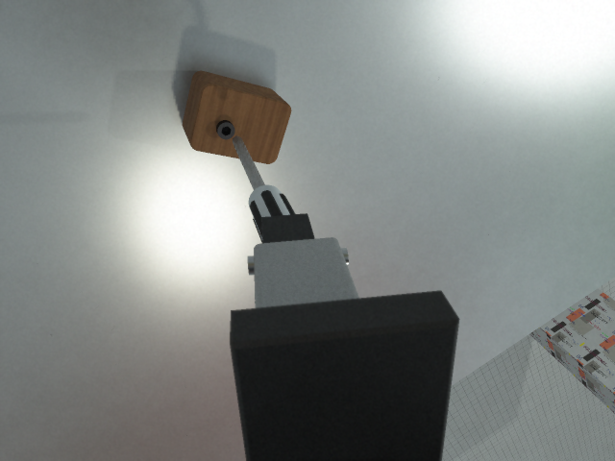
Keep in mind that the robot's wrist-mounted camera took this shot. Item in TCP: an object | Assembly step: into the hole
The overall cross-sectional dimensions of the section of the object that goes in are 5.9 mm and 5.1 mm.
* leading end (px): (236, 140)
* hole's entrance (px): (226, 131)
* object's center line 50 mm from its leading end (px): (252, 172)
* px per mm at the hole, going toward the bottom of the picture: 1.6
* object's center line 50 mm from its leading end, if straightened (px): (259, 174)
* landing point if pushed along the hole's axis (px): (229, 129)

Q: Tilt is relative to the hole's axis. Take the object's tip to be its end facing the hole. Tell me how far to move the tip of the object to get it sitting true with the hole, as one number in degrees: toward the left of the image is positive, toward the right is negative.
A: 4°

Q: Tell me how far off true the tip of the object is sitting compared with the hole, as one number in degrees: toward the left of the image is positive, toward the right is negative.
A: -4°

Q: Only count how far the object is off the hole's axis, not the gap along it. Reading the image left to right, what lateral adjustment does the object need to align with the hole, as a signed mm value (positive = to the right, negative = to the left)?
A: -2 mm

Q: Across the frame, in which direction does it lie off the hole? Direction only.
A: right

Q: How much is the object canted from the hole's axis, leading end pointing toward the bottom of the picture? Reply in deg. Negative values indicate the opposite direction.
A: 2

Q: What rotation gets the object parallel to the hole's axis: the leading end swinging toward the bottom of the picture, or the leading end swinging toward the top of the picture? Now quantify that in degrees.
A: up, 2 degrees

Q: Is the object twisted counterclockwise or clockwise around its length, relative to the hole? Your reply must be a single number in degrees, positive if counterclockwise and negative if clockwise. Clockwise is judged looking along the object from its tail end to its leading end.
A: 20

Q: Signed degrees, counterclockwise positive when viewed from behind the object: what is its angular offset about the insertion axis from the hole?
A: +20

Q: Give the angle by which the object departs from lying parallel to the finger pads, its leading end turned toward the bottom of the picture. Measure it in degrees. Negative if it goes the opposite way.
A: -3
